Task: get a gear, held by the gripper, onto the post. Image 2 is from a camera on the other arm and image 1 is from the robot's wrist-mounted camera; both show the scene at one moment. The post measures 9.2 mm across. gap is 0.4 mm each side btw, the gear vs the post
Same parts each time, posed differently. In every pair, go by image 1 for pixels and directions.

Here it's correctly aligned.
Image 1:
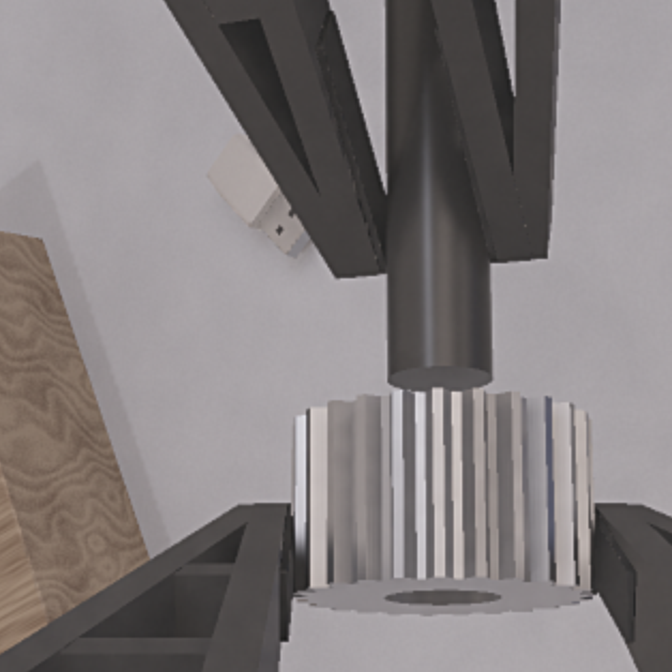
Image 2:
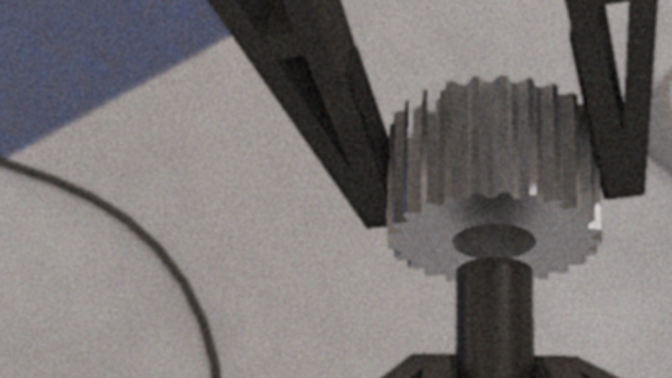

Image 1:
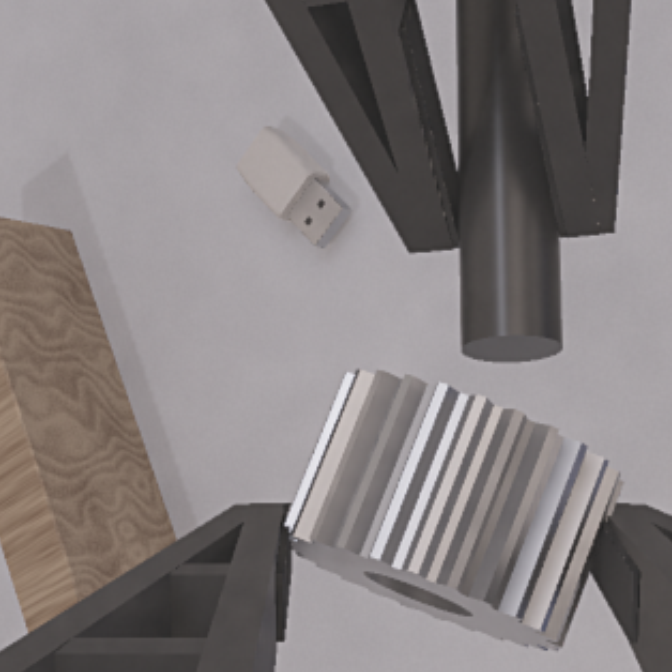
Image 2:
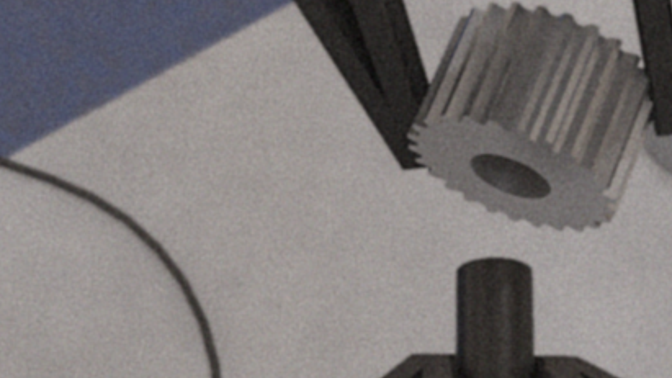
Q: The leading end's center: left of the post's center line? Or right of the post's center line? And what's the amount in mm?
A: 2.8 mm left
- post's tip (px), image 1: [511, 349]
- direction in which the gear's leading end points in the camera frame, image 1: [0.37, -0.92, 0.15]

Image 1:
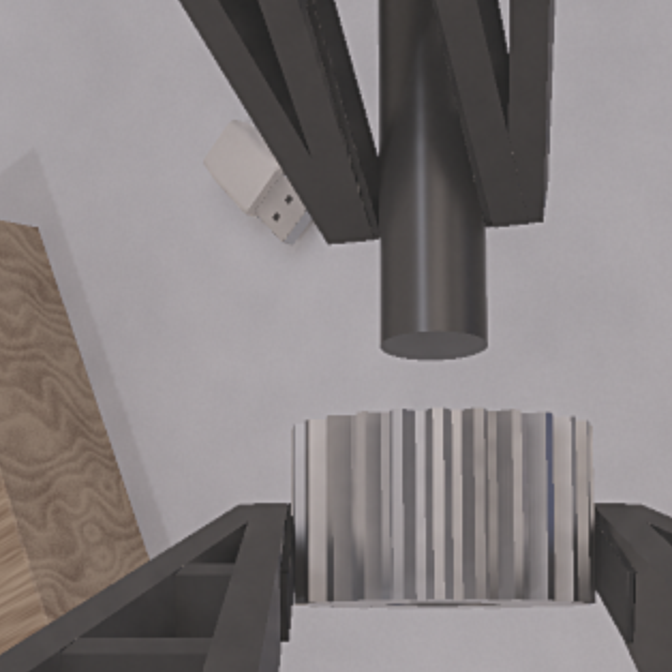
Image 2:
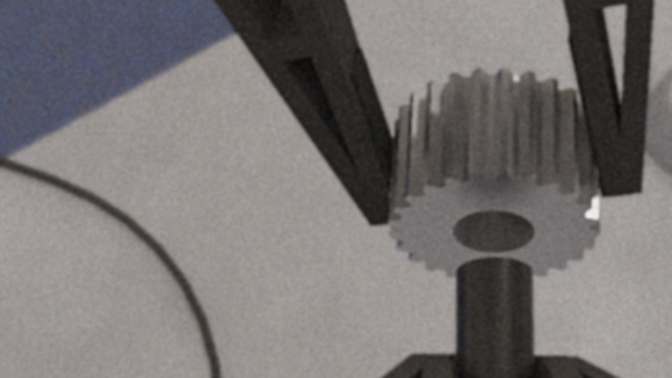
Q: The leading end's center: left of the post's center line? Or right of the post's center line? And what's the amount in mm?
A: 0.5 mm right
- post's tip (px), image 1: [433, 346]
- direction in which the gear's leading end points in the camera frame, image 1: [0.00, -0.99, 0.10]
